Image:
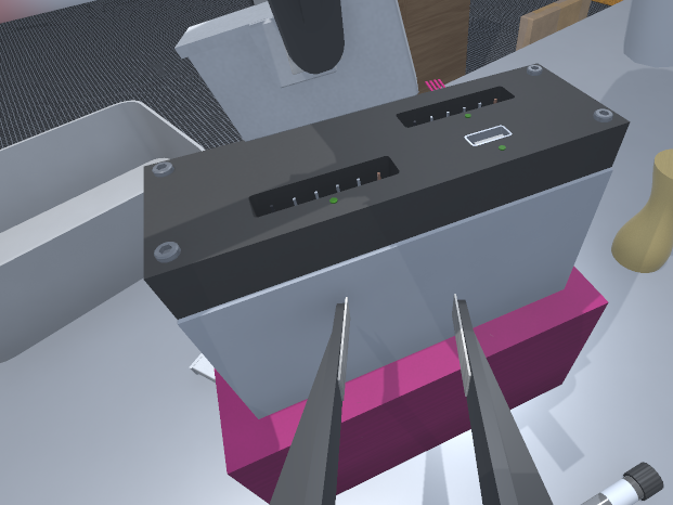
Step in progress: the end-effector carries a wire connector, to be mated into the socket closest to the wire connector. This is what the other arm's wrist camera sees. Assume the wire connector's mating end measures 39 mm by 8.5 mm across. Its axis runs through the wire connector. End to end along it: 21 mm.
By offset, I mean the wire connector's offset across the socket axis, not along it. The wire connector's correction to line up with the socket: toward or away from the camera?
Away
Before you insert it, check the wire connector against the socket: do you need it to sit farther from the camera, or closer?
Farther
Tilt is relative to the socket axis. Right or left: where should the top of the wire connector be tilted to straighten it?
right
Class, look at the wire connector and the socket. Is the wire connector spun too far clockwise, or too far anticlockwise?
clockwise
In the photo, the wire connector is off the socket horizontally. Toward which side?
The right side
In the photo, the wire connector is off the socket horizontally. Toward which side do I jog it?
The left side
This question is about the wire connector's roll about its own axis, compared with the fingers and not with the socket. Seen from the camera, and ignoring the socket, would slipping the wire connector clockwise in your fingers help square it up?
No
